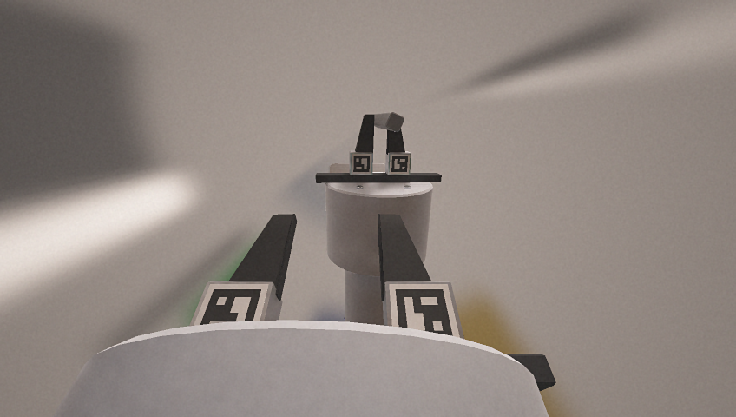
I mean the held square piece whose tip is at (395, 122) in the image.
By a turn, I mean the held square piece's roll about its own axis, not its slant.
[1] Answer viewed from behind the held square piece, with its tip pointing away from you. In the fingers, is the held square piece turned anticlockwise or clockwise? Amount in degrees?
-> 23° anticlockwise
